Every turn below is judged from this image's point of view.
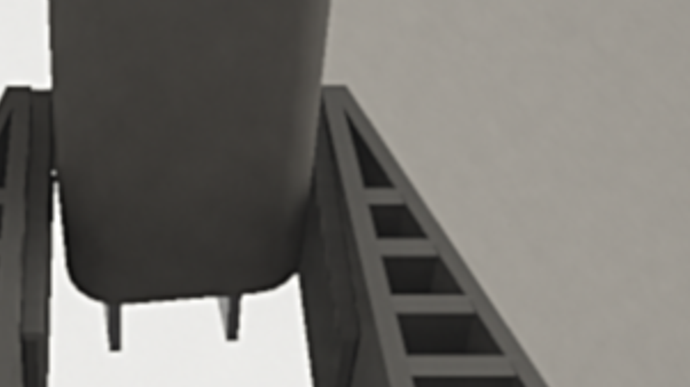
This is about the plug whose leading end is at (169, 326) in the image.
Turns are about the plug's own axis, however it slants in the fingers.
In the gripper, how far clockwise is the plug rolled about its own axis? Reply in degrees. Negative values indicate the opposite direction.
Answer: -6
